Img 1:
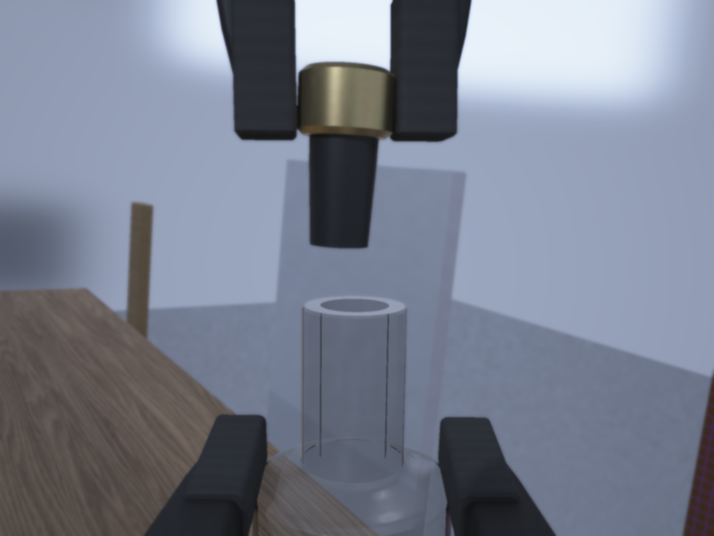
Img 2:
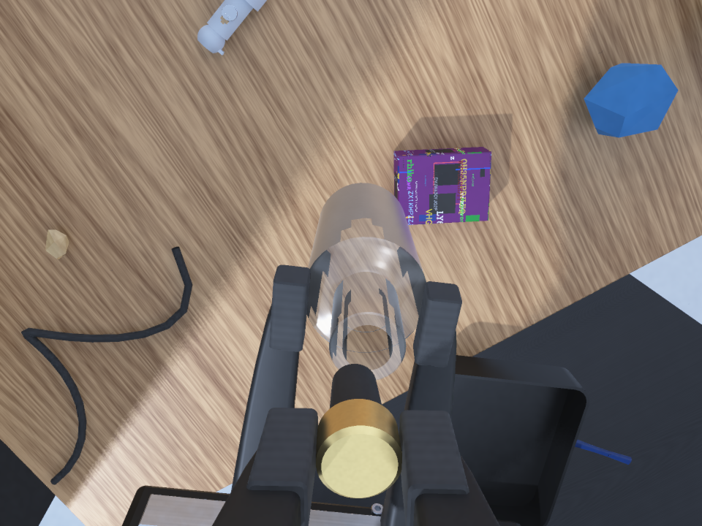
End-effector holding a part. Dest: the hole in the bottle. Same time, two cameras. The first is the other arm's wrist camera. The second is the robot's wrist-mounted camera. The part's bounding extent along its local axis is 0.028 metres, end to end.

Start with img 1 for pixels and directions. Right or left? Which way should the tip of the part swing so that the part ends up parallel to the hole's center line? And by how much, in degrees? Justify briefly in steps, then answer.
Tip at (338, 245)
20 mm back along its center line: (344, 120)
If it were straight, that would be at (340, 120)
The difference has a component of 4.8 px right
At about 6.25 px/mm, that's 4.8 / 6.25 = 0.8 mm
Its tail end leans asin(0.8 / 20) = 2° that way, so its tip points left
=> right, 2 deg
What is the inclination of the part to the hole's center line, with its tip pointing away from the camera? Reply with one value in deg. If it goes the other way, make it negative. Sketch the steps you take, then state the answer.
Tip at (338, 245)
20 mm back along its center line: (344, 120)
If it were straight, that would be at (340, 120)
The difference has a component of 0.1 px towards the camera
At about 0.67 px/mm, that's 0.1 / 0.67 = 0.1 mm
Its tail end leans asin(0.1 / 20) = 0° that way
=> 0
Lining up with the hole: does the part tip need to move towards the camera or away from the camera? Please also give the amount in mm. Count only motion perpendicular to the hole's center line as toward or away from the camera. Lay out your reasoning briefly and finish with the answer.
Img 1: tip at (338, 245), hole at (354, 305)
Img 2: tip at (354, 383), hole at (367, 348)
Let g be the gap along the axis, d the offset away from img 1's camera, and s the offset to the right in img 1
s ≈ -2.8 mm
In img 1 it looks 9.8 mm out along the axis: 0.98 g + 0.2 d = 9.8
In img 2 it looks 7.5 mm out along the axis: 0.45 g - 0.88 d + 0.13 s = 7.5
Solving: g = 10.7 mm, d = -3.5 mm
=> away, 3.5 mm
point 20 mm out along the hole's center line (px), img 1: (356, 188)
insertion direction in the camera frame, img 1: [-0.01, 0.99, 0.13]
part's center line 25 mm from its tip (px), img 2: (359, 456)
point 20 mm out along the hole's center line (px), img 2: (369, 393)
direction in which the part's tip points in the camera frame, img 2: [-0.04, -0.33, 0.94]
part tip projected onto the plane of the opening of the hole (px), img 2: (354, 359)
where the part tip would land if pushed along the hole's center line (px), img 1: (338, 308)
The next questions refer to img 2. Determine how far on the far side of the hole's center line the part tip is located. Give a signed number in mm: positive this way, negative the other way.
3.1
